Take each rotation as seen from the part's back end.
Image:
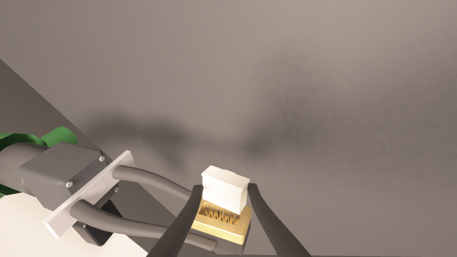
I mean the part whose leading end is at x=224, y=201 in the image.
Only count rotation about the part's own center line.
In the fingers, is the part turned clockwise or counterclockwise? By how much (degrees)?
Clockwise, 30°
